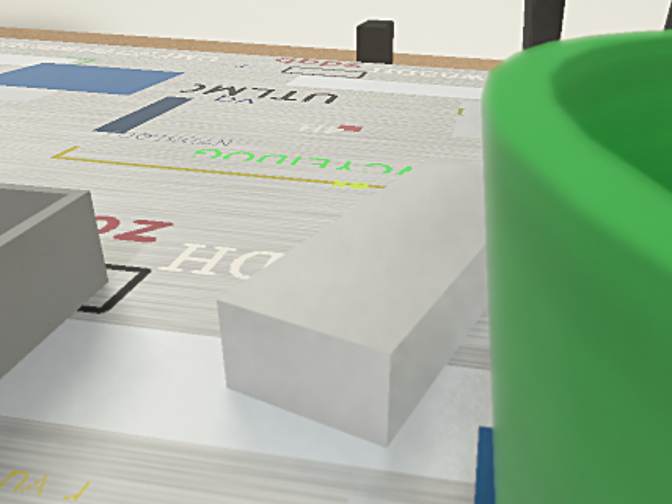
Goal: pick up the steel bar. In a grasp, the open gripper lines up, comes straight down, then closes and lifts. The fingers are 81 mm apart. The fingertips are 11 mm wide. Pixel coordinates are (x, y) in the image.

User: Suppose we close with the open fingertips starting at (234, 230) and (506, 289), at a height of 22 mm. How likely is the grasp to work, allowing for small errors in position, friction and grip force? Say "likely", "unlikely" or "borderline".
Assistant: borderline
